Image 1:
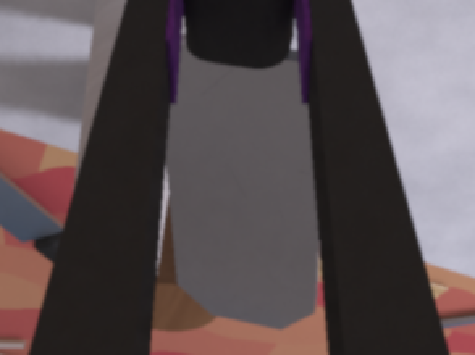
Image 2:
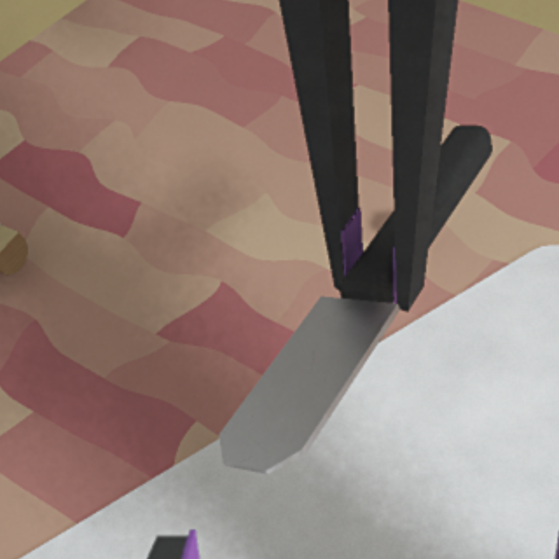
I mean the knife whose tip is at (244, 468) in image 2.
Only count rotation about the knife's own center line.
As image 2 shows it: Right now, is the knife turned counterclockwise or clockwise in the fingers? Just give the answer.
counterclockwise
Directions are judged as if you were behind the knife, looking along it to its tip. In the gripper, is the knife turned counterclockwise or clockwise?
clockwise
